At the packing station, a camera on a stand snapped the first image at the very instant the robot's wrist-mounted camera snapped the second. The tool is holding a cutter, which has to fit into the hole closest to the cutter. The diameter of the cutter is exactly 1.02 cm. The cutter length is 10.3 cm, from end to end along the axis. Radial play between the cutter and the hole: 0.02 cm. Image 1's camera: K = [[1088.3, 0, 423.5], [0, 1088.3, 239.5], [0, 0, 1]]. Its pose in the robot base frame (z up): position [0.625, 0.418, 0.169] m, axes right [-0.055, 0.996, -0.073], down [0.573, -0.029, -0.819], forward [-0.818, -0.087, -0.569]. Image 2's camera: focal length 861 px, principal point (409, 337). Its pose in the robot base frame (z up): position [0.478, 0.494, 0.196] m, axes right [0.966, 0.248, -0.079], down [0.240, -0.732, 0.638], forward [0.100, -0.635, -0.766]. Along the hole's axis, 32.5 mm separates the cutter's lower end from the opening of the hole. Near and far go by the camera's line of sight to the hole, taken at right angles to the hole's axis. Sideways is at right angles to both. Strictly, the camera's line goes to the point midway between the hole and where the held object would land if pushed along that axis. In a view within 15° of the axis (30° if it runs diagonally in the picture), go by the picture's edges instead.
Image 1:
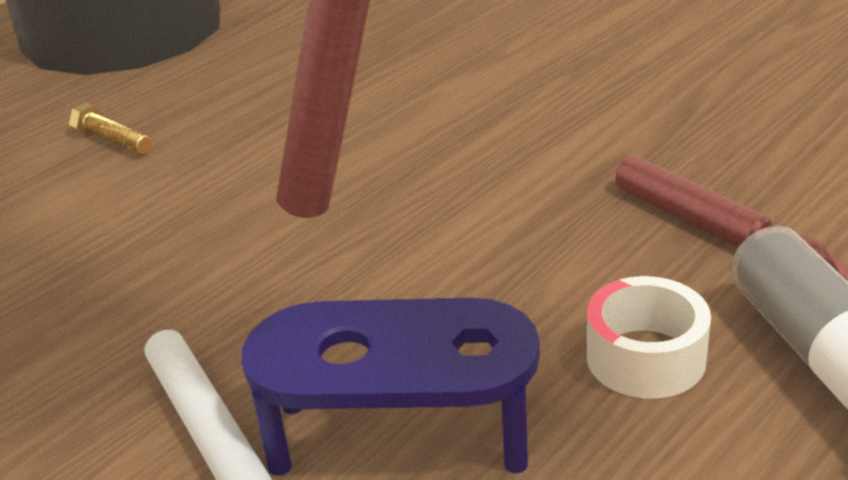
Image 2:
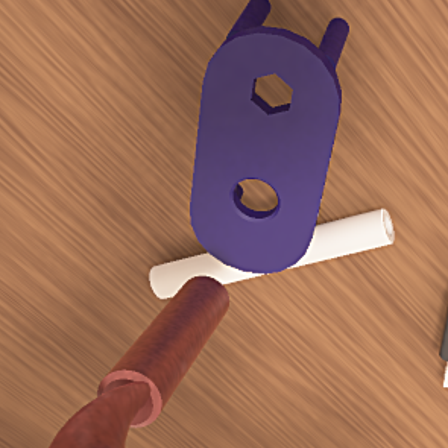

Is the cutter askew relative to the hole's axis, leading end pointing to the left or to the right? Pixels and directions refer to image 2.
right

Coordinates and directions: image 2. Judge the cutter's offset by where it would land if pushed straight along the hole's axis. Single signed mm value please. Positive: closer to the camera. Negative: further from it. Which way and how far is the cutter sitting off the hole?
-4.8

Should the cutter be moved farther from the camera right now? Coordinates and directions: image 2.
No

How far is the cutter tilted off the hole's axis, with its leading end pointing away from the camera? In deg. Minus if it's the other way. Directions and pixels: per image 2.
16

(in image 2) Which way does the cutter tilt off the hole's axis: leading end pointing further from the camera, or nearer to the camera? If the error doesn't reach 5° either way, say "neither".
further

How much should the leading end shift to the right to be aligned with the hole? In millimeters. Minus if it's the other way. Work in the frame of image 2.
1.4

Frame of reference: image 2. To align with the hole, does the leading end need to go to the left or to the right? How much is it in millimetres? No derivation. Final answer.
1.4 mm right
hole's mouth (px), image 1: (343, 344)
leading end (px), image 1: (301, 206)
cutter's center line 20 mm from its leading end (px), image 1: (318, 113)
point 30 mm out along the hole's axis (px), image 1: (325, 223)
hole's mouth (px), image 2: (254, 200)
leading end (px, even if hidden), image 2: (206, 297)
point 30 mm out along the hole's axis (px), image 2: (222, 276)
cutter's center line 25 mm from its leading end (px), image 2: (169, 346)
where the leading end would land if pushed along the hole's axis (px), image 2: (242, 213)
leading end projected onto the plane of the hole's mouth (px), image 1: (323, 337)
